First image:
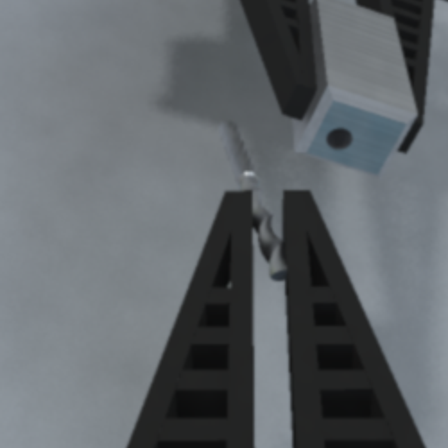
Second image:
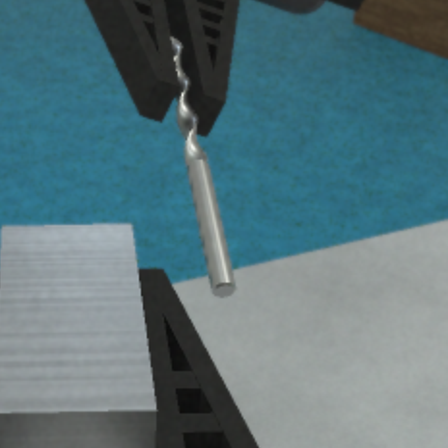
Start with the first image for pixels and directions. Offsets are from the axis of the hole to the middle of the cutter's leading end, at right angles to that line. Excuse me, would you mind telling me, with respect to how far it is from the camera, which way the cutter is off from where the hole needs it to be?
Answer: Too near the camera
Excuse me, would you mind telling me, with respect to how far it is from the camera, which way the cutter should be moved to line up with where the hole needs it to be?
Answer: Farther from the camera
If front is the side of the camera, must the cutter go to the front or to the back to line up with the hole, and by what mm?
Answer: To the back, 4 mm.
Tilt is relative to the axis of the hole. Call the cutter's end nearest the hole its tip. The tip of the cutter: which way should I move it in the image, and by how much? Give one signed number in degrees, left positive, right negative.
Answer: -9°
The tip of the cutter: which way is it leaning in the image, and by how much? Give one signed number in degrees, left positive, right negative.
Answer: 9°
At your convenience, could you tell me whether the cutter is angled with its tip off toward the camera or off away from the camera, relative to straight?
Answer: Away
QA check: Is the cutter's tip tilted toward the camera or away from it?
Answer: The tip is tilted 14° away from the camera.
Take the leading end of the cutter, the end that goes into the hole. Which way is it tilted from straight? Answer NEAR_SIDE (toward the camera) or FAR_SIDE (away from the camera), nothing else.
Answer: FAR_SIDE
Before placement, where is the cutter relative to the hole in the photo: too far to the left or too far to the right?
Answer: It's too far to the left.
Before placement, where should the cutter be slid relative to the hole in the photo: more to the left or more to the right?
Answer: It should be slid more to the right.
